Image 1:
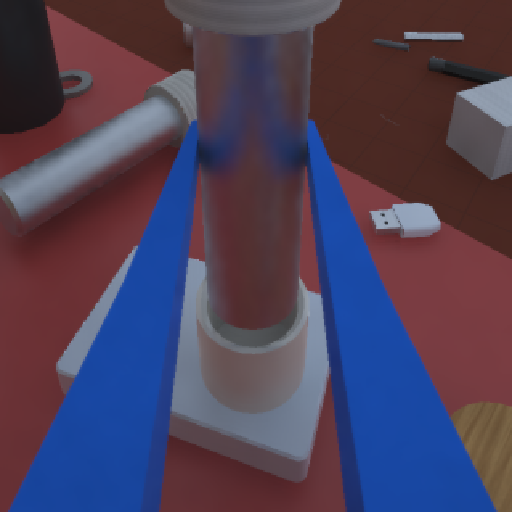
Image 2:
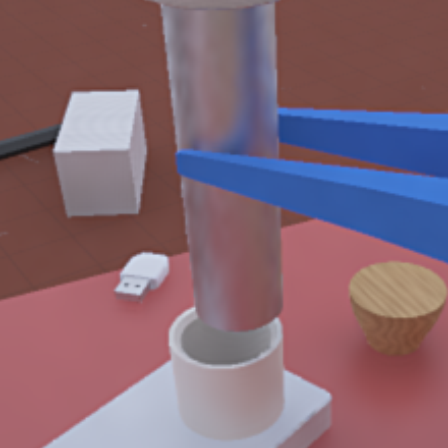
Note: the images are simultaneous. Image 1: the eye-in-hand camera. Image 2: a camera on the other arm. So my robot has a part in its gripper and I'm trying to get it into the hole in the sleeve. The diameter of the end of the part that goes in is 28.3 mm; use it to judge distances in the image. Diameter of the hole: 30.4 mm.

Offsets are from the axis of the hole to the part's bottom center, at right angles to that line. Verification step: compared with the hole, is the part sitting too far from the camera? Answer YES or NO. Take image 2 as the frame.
NO
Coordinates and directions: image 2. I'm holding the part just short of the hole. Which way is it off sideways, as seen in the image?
Right.
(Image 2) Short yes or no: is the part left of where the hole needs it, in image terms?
No
